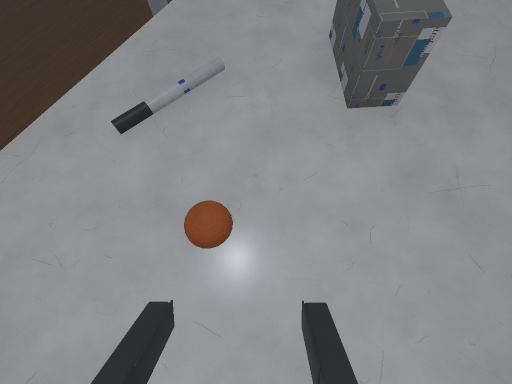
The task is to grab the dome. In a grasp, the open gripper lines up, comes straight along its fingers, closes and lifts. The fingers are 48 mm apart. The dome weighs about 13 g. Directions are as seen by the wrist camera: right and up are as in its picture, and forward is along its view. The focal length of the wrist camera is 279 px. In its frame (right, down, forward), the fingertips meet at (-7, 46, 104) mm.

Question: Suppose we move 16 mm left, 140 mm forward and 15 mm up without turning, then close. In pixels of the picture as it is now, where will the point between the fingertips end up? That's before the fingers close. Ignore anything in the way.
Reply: (229, 226)

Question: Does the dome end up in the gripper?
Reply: No
